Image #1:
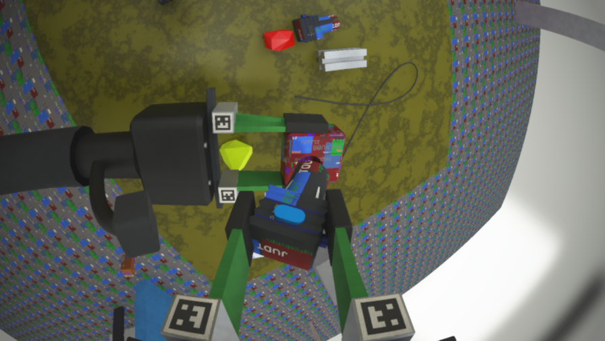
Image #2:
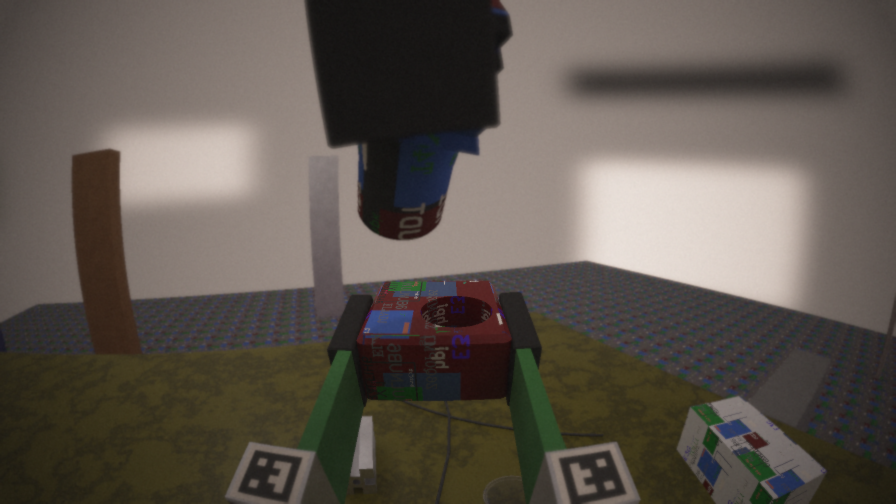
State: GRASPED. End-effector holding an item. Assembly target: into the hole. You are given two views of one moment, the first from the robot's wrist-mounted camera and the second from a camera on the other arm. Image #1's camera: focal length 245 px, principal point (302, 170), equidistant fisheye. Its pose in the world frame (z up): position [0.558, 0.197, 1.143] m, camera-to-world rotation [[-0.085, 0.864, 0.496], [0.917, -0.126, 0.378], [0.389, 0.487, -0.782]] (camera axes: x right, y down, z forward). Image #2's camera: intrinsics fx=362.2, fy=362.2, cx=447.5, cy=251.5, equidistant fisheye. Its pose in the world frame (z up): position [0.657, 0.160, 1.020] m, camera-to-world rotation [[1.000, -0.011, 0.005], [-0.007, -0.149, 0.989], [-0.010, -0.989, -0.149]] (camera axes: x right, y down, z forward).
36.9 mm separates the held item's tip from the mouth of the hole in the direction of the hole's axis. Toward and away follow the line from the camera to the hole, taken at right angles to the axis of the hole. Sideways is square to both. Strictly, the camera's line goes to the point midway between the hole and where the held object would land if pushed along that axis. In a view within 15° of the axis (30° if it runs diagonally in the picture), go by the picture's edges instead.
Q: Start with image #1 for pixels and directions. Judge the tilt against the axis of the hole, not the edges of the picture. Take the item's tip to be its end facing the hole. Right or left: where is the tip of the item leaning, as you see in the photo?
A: right
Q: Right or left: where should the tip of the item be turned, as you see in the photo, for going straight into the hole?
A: left
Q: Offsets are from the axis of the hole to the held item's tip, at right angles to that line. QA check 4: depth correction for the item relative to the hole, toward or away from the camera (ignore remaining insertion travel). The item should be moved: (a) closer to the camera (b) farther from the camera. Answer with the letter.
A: b
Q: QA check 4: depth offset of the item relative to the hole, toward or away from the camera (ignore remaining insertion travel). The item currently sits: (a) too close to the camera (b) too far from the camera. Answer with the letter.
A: a
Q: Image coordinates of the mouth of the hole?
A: (308, 168)
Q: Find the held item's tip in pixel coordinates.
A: (312, 174)
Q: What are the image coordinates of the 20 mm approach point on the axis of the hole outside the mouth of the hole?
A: (315, 181)
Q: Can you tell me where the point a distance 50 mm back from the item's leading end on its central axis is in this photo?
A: (288, 231)
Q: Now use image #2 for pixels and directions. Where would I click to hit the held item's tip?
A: (399, 211)
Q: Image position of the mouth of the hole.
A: (456, 310)
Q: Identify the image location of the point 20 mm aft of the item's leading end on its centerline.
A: (406, 154)
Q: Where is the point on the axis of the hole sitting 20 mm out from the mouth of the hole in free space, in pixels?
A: (455, 255)
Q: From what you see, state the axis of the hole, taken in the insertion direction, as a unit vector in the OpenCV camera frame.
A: [0.02, 0.96, 0.28]
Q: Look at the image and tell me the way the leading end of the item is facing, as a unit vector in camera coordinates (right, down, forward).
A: [-0.18, 0.66, 0.73]
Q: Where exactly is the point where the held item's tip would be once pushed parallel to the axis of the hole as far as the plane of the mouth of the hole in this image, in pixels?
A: (406, 324)
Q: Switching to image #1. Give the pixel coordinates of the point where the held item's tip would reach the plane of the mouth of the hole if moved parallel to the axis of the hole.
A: (299, 151)
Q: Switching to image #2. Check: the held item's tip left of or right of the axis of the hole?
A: Left
